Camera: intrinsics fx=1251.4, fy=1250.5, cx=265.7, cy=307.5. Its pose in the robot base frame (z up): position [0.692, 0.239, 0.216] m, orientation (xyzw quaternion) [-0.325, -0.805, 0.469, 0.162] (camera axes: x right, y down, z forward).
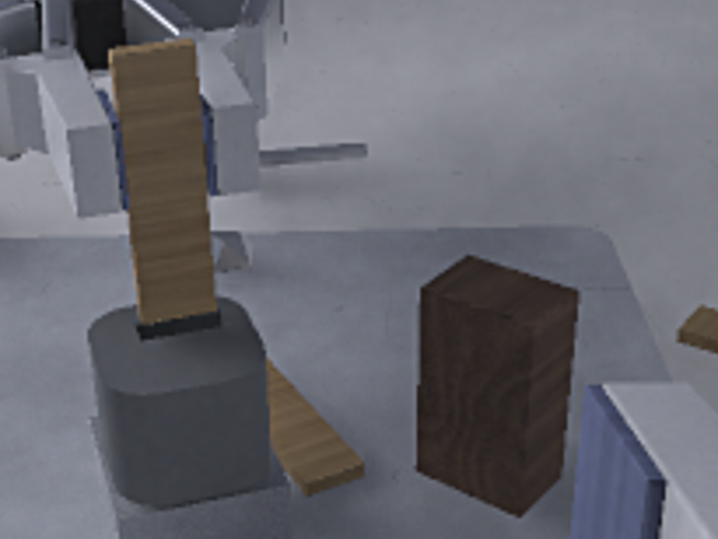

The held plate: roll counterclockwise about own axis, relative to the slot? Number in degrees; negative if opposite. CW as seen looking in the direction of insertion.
0
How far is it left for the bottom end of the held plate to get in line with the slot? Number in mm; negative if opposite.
-1
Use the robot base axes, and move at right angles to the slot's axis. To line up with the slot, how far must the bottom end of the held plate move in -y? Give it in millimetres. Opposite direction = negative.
0
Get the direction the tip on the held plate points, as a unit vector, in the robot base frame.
[0.00, 0.00, -1.00]
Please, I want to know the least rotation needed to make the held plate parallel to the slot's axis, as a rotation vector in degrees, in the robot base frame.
[0, 0, 0]
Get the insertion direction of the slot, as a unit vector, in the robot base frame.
[0.00, 0.00, -1.00]
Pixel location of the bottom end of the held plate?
[177, 313]
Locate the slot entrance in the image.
[181, 324]
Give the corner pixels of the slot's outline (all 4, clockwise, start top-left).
[137, 325], [219, 310], [226, 324], [142, 339]
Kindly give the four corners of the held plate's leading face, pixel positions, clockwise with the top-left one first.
[138, 315], [212, 302], [217, 311], [142, 324]
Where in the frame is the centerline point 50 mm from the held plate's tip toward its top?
[158, 116]
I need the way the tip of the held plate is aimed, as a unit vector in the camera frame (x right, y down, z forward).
[0.05, 0.86, 0.51]
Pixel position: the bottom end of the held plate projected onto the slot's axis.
[180, 311]
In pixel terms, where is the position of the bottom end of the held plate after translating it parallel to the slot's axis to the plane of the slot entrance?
[179, 326]
